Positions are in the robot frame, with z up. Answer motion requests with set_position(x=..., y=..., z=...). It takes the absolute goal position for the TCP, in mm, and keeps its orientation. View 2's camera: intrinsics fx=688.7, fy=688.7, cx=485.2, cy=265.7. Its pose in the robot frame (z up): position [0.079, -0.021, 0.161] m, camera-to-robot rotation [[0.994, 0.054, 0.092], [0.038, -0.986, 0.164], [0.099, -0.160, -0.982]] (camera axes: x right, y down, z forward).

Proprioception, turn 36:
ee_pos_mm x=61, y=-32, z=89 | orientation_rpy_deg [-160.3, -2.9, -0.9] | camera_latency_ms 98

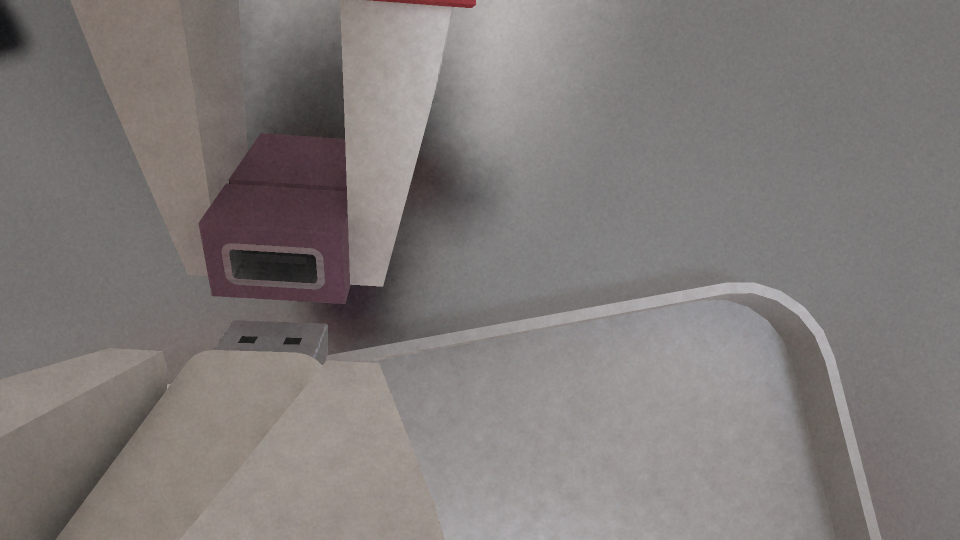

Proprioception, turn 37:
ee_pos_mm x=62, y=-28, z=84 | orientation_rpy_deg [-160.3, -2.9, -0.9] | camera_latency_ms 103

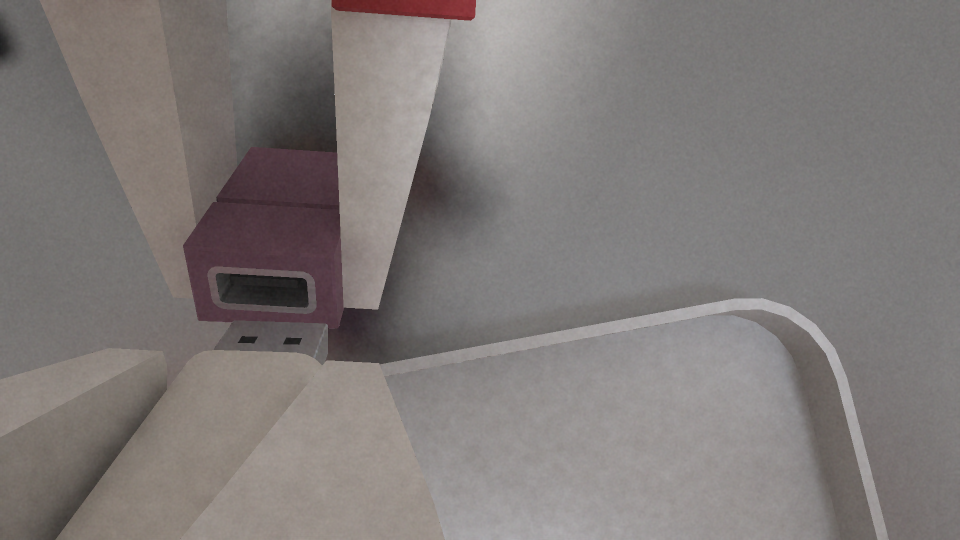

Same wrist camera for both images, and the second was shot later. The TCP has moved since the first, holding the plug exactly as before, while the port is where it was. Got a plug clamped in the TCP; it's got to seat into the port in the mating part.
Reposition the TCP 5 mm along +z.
set_position(x=62, y=-28, z=89)
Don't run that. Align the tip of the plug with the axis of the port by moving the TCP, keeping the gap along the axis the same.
set_position(x=57, y=-28, z=83)
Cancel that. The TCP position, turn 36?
x=61, y=-32, z=89
